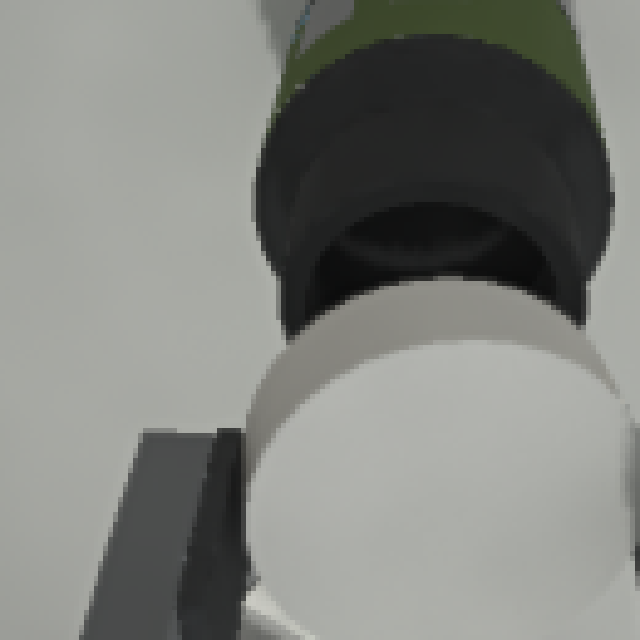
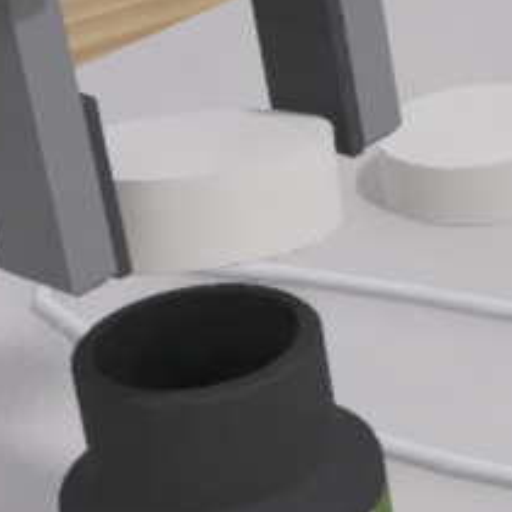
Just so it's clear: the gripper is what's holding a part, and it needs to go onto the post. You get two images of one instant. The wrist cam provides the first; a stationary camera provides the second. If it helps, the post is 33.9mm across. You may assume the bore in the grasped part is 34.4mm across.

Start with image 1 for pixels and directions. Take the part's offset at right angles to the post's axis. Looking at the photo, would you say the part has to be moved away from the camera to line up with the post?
No
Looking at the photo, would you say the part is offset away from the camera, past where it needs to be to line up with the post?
Yes
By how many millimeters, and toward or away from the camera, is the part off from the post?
4.5 mm away from the camera.
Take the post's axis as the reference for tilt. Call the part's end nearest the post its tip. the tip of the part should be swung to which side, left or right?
right
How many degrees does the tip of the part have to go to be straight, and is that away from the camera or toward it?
7°, toward the camera
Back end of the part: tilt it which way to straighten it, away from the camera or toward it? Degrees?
Away from the camera, 7°
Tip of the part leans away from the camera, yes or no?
Yes
